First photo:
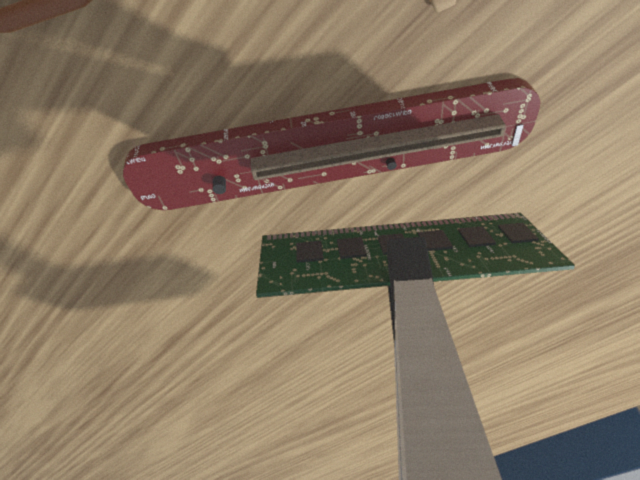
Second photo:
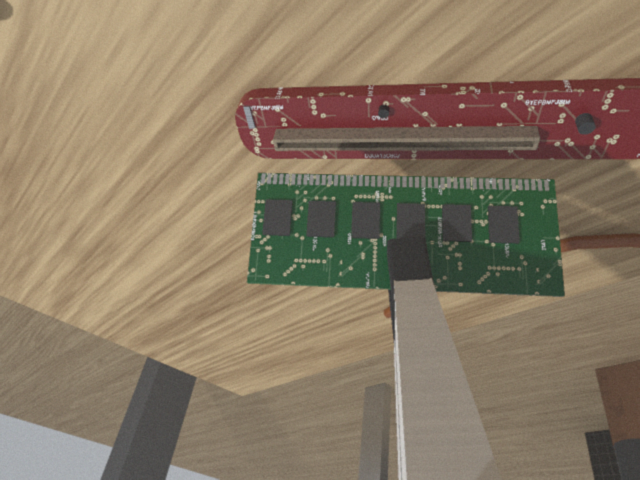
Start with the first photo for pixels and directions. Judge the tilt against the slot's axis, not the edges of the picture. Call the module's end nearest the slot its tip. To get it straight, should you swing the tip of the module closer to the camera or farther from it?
closer

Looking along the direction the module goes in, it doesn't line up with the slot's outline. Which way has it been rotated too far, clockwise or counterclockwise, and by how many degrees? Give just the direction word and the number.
clockwise 5

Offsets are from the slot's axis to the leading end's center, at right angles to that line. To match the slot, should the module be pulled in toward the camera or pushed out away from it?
Pulled in

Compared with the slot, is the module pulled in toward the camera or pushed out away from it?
Pushed out

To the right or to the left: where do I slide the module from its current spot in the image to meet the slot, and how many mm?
To the right, 3 mm

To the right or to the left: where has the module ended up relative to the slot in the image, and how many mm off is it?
To the left, 3 mm

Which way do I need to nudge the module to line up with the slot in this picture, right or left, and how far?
Right, 3 mm

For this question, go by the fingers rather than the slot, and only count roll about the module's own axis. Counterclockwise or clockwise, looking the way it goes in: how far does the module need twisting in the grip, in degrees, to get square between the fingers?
counterclockwise, 4 degrees

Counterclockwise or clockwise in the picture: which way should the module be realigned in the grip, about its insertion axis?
counterclockwise
